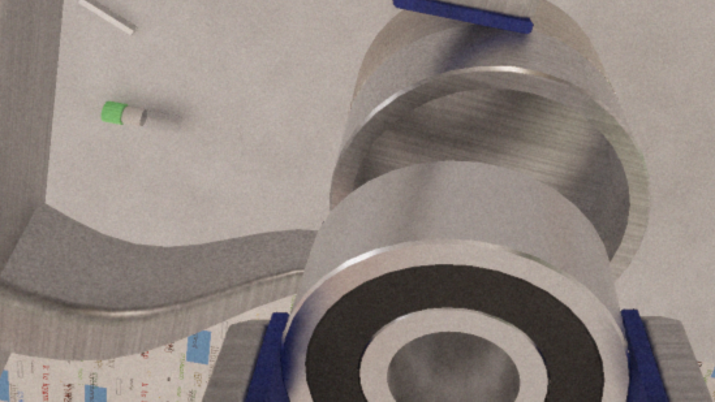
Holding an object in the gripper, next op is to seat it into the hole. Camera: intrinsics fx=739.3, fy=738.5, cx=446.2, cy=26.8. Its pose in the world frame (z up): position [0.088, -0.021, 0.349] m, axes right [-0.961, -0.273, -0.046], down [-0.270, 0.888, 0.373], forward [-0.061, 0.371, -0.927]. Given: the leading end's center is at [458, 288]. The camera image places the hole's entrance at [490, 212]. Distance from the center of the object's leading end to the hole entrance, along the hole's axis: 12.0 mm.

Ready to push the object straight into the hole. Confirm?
No. Tilt the object's back end 3° to the right, pivoting on its leading end. Shift the object 0.0044 m to the right and 0.0016 m toward the viewer. Then slide it straight in.
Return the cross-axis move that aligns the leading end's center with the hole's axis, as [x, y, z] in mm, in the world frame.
[-3.6, -2.9, -0.2]
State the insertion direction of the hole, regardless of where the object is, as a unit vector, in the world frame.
[0.04, 0.00, -1.00]
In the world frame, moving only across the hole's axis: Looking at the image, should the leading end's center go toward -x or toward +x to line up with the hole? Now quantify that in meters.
0.0036 m -x
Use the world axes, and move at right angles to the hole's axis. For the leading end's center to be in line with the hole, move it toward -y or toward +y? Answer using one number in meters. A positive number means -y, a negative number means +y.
0.0029
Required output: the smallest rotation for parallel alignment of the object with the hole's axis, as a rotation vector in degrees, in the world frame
[2, -3, 0]
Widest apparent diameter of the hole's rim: 278 px
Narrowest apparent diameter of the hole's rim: 230 px
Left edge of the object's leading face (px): [309, 288]
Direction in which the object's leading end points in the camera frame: [0.06, -0.40, 0.91]
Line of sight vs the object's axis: 43°
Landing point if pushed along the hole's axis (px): [457, 224]
